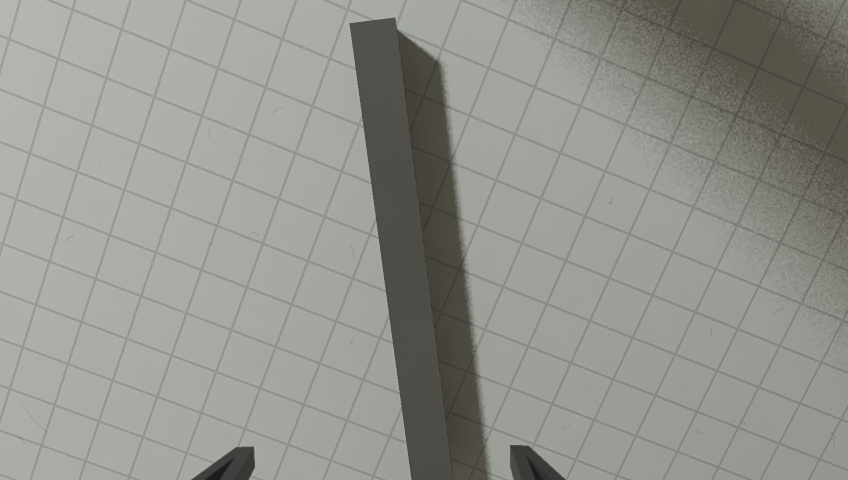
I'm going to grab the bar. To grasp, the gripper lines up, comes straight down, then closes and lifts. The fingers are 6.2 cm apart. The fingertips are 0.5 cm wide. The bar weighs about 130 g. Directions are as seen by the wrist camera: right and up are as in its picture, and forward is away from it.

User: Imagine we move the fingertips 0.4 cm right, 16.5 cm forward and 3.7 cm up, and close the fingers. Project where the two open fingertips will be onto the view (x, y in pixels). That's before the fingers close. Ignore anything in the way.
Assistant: [352, 268] and [470, 268]

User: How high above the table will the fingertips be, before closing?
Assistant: 0.6 cm

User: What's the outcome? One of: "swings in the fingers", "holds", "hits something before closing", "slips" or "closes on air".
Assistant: holds
